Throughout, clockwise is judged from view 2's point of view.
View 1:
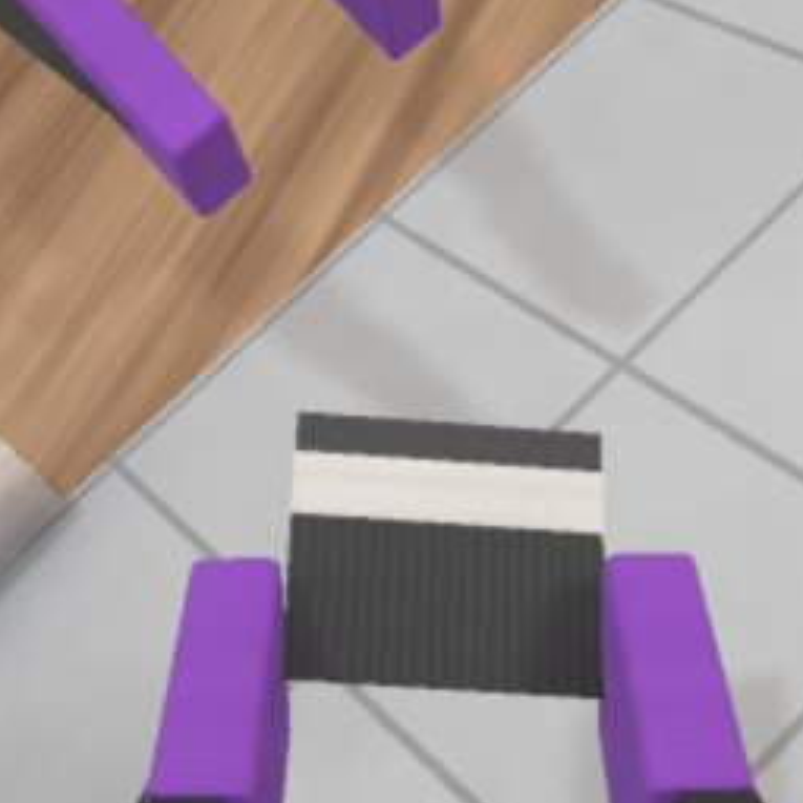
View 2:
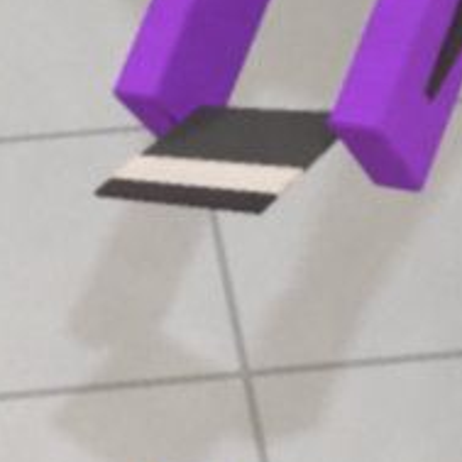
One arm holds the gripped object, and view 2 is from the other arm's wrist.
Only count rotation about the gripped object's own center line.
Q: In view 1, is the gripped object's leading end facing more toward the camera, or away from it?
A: Away
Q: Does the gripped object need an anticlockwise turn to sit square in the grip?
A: No
